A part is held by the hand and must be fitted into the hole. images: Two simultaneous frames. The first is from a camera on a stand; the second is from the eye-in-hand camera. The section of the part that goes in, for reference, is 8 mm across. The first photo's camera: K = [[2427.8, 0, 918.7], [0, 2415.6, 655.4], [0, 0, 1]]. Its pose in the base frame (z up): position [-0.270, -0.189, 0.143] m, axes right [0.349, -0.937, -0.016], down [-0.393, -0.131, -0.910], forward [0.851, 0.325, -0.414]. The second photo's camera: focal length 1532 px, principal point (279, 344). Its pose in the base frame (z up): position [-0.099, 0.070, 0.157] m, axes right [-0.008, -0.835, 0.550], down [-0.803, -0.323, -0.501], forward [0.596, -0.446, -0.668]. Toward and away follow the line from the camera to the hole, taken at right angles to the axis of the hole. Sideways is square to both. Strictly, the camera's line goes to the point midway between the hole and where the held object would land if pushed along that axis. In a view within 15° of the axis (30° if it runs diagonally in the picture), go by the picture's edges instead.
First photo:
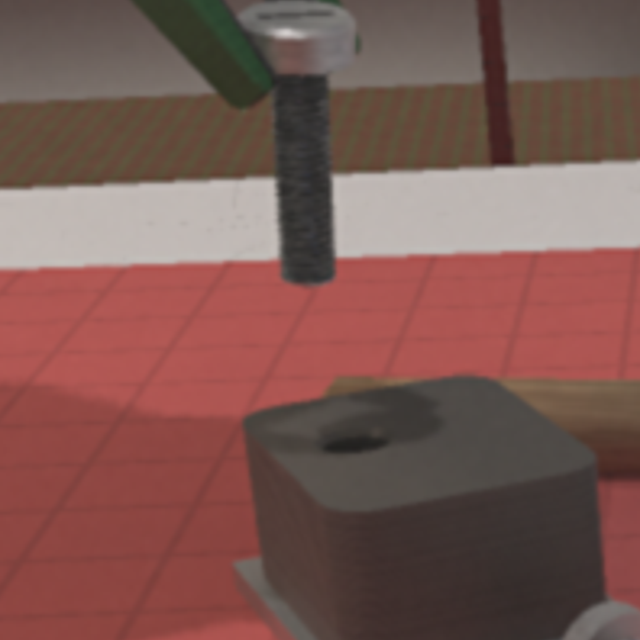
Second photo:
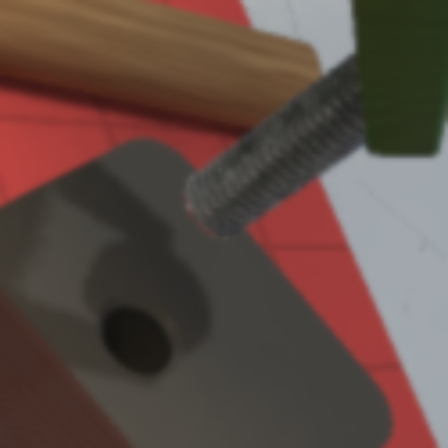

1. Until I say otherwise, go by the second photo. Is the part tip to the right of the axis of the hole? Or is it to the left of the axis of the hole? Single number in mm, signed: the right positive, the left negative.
-4.2
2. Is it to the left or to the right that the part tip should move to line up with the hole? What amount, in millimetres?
right, 4.2 mm
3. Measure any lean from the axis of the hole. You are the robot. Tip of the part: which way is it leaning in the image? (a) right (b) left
b
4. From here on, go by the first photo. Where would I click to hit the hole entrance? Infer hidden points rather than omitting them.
(355, 440)
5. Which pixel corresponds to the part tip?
(308, 277)
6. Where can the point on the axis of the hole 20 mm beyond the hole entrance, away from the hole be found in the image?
(339, 305)
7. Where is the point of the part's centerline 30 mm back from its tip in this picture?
(298, 68)
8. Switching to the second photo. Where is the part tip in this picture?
(212, 207)
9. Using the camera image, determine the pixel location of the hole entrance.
(141, 335)
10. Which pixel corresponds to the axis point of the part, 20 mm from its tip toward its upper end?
(340, 112)
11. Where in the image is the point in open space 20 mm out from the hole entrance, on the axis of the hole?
(231, 243)
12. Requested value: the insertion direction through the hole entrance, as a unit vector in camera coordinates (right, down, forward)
[-0.55, 0.50, 0.67]
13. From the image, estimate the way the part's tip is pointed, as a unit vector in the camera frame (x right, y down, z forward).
[-0.65, 0.40, 0.64]
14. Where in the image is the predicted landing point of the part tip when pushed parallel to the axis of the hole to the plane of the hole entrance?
(106, 321)
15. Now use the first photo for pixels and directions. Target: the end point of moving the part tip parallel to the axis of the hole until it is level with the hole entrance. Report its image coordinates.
(328, 436)
